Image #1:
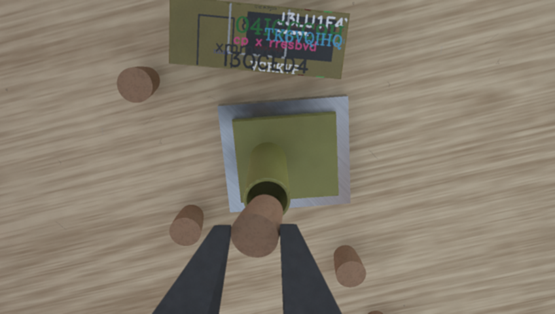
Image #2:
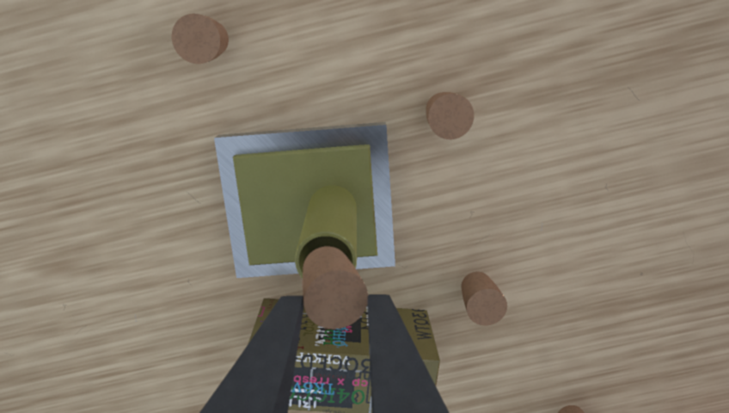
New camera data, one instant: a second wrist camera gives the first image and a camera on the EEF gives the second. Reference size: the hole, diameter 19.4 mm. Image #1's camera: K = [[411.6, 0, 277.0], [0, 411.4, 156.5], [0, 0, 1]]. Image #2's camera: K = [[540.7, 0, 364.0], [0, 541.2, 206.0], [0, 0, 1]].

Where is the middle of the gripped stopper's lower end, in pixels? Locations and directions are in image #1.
(265, 210)
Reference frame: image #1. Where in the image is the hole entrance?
(267, 200)
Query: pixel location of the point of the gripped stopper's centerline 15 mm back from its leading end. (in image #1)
(258, 226)
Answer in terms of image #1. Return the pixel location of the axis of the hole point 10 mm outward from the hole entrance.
(266, 209)
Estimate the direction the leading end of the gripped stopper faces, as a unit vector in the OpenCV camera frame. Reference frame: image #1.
[0.16, -0.30, 0.94]
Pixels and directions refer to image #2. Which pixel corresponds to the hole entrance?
(325, 261)
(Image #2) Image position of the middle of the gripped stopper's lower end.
(326, 268)
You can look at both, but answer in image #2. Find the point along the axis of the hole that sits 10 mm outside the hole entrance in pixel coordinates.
(324, 273)
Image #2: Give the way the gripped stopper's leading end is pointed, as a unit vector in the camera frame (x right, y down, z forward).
[-0.20, -0.30, 0.93]
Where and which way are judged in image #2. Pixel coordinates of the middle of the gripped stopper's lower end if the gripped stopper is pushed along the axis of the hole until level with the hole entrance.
(327, 257)
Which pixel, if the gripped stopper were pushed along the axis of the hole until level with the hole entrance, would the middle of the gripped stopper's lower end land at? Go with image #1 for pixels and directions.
(265, 202)
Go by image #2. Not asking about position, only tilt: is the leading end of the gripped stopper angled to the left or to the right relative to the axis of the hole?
left
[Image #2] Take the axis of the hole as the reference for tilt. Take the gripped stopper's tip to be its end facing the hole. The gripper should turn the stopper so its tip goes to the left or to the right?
So the tip goes to the right.
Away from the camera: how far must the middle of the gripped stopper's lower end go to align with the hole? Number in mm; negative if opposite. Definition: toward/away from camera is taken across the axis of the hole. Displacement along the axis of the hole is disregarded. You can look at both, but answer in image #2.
1
